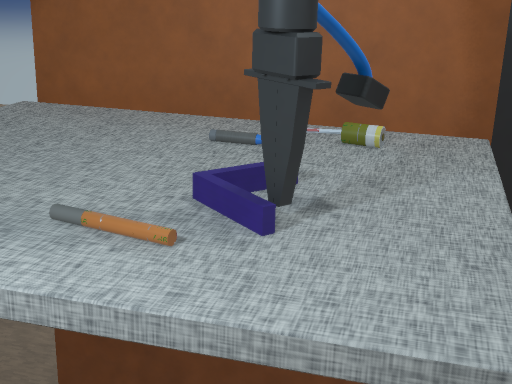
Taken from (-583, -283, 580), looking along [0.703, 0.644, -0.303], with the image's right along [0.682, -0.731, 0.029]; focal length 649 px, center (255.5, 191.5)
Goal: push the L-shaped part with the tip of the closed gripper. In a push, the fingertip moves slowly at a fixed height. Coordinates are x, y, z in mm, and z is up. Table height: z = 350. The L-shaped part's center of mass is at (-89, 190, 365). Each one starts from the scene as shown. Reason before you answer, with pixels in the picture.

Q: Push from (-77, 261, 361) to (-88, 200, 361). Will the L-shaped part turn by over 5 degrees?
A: Center of mass: (242, 189)
Path: (205, 176) to (236, 190)
Looking along the push, its line passes 1 mm right of the center of mass.
That leaves almost no lever to turn it.
Answer: No

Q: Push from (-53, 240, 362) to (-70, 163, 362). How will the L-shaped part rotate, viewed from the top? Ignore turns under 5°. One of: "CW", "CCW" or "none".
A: Center of mass: (242, 189)
Path: (233, 176) to (272, 193)
Looking along the push, its line passes 25 mm left of the center of mass.
Pushing on the left turns it clockwise.
Answer: CW

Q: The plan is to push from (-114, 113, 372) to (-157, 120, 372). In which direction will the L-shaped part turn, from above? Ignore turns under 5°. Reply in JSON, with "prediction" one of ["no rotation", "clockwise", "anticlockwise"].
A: Center of mass: (242, 189)
Path: (279, 204) to (244, 212)
Looking along the push, its line passes 80 mm left of the center of mass.
Pushing on the left turns it clockwise.
Answer: {"prediction": "clockwise"}

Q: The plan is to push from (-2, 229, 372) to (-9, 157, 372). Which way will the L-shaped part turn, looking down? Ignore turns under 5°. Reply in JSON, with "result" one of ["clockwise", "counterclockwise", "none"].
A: Center of mass: (242, 189)
Path: (269, 162) to (311, 175)
Looking along the push, its line passes 83 mm left of the center of mass.
Pushing on the left turns it clockwise.
Answer: {"result": "clockwise"}
